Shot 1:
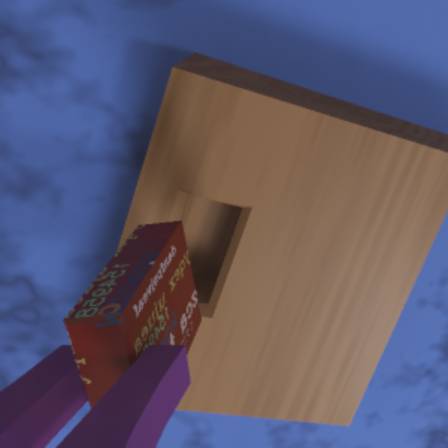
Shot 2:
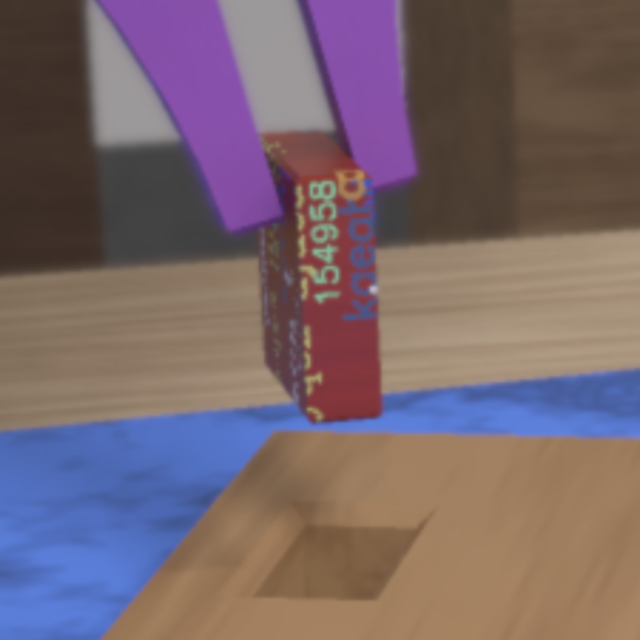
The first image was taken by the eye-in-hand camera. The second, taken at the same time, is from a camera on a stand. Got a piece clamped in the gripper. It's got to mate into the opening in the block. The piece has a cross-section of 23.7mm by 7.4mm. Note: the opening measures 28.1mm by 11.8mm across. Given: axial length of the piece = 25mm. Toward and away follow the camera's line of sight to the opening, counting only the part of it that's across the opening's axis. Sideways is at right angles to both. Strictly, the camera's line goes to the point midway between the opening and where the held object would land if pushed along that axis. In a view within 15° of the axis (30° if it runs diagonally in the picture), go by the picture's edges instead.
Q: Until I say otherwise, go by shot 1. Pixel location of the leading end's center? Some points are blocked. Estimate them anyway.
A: (172, 273)
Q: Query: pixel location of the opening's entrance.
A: (196, 257)
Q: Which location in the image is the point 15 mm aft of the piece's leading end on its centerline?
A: (138, 332)
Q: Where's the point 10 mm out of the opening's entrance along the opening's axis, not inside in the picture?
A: (180, 287)
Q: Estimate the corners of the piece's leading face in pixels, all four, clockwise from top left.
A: (143, 225), (180, 221), (199, 316), (165, 321)
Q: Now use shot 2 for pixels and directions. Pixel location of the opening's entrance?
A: (331, 548)
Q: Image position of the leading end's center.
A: (322, 393)
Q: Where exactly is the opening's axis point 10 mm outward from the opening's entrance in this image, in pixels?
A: (326, 453)
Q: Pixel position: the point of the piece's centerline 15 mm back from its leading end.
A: (315, 247)
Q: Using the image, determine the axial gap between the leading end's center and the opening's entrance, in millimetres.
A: 14.3
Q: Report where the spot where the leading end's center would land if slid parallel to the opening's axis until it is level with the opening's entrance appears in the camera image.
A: (329, 528)
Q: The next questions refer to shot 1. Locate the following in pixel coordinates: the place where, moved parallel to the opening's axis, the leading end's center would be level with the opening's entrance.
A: (196, 231)
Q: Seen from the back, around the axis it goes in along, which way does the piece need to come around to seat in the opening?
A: Clockwise
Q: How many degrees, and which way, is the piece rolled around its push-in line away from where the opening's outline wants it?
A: 23° counterclockwise.
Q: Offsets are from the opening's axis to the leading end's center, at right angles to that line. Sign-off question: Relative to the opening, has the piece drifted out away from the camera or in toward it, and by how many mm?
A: In toward the camera, 6.4 mm
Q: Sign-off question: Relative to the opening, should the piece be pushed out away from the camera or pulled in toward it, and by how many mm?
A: Out away from the camera, 6.4 mm
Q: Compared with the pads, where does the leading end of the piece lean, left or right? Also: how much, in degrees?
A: 13° left
